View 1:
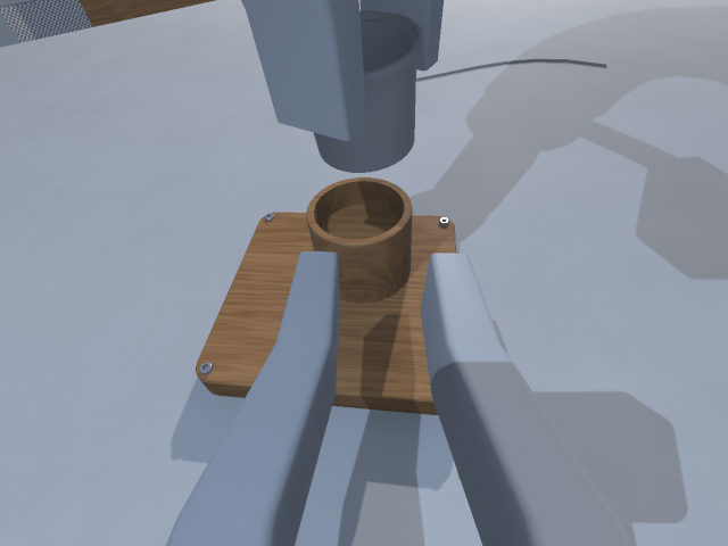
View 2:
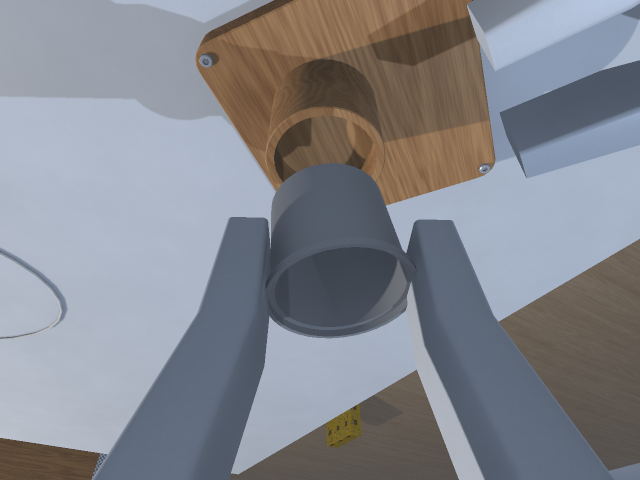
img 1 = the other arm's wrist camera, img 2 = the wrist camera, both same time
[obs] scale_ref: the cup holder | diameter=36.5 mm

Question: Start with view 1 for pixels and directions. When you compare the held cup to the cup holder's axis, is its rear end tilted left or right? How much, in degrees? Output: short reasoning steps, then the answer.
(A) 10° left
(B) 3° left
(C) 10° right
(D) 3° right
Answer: Leading end at [366, 140]
10 mm back along its center line: [362, 114]
If it were straight, that would be at [363, 112]
The difference has a component of 1.6 px left
At about 3.13 px/mm, that's 1.6 / 3.13 = 0.5 mm
Its rear end leans asin(0.5 / 10) = 3° that way, so its leading end points right
Final answer: B
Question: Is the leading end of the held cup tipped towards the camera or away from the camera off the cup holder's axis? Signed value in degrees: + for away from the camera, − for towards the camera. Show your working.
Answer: Leading end at [366, 140]
10 mm back along its center line: [362, 114]
If it were straight, that would be at [363, 112]
The difference has a component of 1.4 px towards the camera
At about 1.5 px/mm, that's 1.4 / 1.5 = 0.9 mm
Its rear end leans asin(0.9 / 10) = 5° that way, so its leading end points away from the camera
Final answer: 5
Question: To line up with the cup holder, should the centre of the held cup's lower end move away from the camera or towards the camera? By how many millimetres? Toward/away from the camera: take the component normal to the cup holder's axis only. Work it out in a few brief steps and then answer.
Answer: View 1: leading end at [366, 140], cup holder at [358, 208]
View 2: leading end at [326, 208], cup holder at [325, 161]
Let g be the gap along the axis, d the offset away from view 1's camera, and s the offset to the right in view 1
s ≈ 4.8 mm
In view 1 it looks 22.1 mm out along the axis: 0.78 g + 0.63 d - 0.01 s = 22.1
In view 2 it looks 0.2 mm across the axis (right is positive): -0.85 d - 0.52 s = 0.2
Solving: g = 31.0 mm, d = -3.2 mm
Final answer: Away, 3.2 mm
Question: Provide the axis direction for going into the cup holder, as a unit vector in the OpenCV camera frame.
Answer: [0.07, 0.66, 0.75]
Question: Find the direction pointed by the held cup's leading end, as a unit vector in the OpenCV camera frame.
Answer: [0.12, 0.59, 0.80]
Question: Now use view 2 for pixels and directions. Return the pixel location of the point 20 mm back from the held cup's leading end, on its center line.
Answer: [335, 259]
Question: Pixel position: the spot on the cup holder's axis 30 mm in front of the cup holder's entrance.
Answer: [326, 220]
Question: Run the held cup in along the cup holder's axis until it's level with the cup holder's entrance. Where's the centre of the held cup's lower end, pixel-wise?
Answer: [325, 148]
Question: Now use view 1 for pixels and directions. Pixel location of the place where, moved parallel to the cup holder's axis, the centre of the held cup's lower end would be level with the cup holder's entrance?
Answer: [371, 212]
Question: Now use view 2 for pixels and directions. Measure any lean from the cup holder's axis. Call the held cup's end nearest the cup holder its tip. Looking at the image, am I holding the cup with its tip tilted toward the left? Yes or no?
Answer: Yes
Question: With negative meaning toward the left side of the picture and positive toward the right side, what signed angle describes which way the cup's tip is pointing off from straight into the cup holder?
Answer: -6°
